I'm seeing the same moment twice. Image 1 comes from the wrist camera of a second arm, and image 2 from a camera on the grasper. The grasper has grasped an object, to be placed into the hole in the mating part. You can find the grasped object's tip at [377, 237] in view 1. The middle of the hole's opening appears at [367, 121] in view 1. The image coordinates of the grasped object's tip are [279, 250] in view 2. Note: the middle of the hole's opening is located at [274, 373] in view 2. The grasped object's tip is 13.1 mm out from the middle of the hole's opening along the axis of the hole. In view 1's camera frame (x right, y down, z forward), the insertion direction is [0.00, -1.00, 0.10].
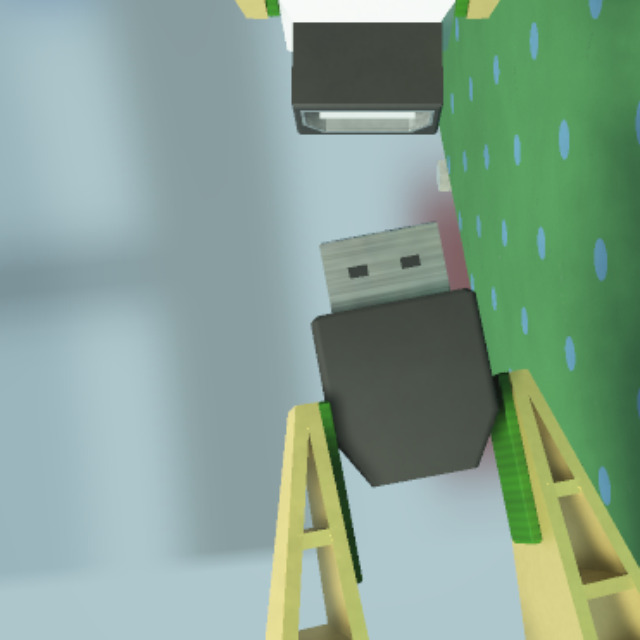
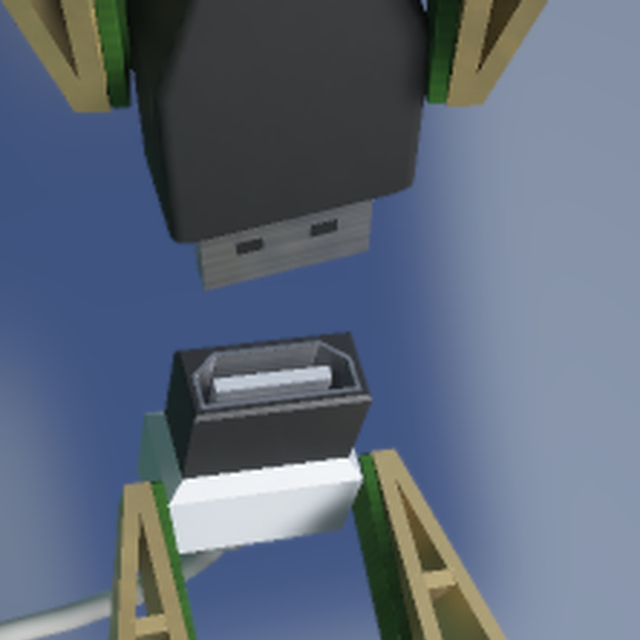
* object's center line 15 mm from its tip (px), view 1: [401, 359]
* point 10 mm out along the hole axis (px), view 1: [367, 204]
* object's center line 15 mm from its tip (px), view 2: [278, 111]
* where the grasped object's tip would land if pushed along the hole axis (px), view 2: [254, 350]
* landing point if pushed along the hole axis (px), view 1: [377, 131]

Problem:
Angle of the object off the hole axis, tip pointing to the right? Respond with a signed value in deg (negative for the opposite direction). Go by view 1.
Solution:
-11

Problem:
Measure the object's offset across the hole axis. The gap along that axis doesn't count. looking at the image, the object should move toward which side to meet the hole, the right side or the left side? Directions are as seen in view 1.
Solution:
the left side

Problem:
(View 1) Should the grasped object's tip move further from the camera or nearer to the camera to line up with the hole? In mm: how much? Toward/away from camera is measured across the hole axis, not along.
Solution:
3 mm nearer

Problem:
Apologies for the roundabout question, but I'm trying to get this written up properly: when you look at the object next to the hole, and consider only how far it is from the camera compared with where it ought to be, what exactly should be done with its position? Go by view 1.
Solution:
Move it closer to the camera

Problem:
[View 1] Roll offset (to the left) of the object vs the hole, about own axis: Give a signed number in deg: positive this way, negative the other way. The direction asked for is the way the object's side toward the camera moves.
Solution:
1
